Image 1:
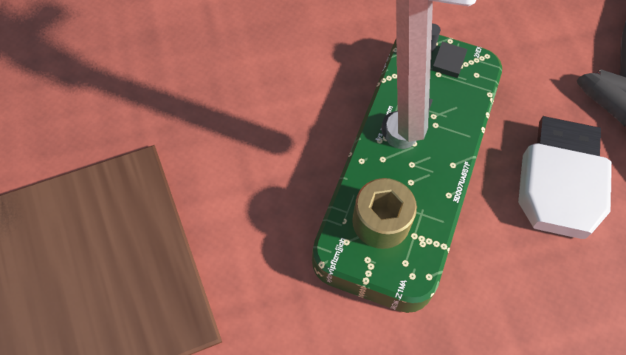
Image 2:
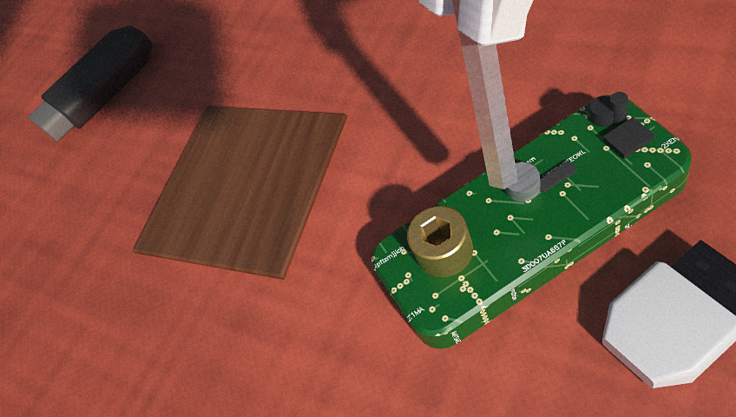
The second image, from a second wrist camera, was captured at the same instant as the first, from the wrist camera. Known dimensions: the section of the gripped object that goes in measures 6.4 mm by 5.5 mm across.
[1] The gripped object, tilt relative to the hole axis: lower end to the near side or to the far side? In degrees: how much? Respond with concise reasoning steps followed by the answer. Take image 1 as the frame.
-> Lower end at [413, 132]
30 mm back along its center line: [414, 18]
If it were straight, that would be at [441, 41]
The difference has a component of 18.1 px to the far side
At about 4.54 px/mm, that's 18.1 / 4.54 = 4.0 mm
Its back end leans asin(4.0 / 30) = 8° that way, so its lower end points to the near side
Answer: 8° to the near side
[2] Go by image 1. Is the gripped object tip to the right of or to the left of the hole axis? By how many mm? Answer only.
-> 0.8 mm right
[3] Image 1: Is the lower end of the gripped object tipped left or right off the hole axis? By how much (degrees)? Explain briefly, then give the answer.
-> Lower end at [413, 132]
30 mm back along its center line: [414, 18]
If it were straight, that would be at [441, 41]
The difference has a component of 33.1 px left
At about 5.82 px/mm, that's 33.1 / 5.82 = 5.7 mm
Its back end leans asin(5.7 / 30) = 11° that way, so its lower end points right
Answer: 11° right
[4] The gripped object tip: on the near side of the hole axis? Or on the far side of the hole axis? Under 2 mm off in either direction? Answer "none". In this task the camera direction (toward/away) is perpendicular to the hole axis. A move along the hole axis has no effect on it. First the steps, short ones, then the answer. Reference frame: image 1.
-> Image 1: lower end at [413, 132], hole at [386, 204]
Image 2: lower end at [503, 179], hole at [436, 231]
Let g be the gap along the axis, d the offset away from image 1's camera, and s the offset to the right in image 1
s ≈ 0.8 mm
In image 1 it looks 16.3 mm out along the axis: 0.43 g + 0.9 d - 0.01 s = 16.3
In image 2 it looks 16.5 mm across the axis (right is positive): 0.97 d + 0.26 s = 16.5
Solving: g = 2.8 mm, d = 16.8 mm
Answer: far side
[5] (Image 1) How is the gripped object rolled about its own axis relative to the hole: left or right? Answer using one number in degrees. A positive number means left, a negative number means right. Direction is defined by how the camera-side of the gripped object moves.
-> +1
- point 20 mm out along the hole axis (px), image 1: [400, 157]
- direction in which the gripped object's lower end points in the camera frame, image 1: [0.11, 0.61, 0.79]
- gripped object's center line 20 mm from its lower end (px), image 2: [488, 100]
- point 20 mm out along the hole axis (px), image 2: [413, 177]
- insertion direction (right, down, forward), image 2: [0.29, 0.51, 0.81]
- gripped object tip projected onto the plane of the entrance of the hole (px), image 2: [504, 186]
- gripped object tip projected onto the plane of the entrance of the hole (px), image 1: [411, 138]
